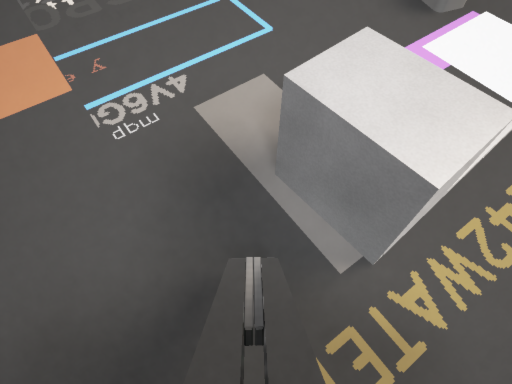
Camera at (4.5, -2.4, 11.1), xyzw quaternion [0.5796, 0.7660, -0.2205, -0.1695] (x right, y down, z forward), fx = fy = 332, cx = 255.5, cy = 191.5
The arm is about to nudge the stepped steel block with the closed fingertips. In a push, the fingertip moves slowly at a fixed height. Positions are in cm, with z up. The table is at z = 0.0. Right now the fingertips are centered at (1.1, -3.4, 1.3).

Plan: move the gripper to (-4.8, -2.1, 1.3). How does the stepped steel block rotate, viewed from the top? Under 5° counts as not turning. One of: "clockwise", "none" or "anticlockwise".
clockwise
